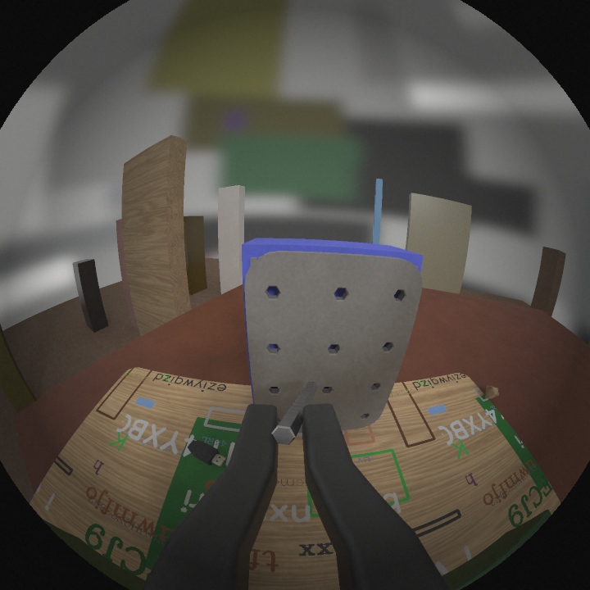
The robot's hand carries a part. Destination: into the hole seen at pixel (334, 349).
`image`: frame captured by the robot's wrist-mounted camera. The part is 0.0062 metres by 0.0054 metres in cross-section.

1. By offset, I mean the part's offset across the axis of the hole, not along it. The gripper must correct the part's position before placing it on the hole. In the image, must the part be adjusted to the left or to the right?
To the right
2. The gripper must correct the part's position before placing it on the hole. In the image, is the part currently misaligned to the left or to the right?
To the left
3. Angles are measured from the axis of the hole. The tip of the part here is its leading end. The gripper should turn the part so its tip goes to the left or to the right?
So the tip goes to the left.
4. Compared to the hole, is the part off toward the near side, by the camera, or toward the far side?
Toward the far side, 9.7 mm.
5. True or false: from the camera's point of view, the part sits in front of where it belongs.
False
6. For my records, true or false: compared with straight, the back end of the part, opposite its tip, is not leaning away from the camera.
True
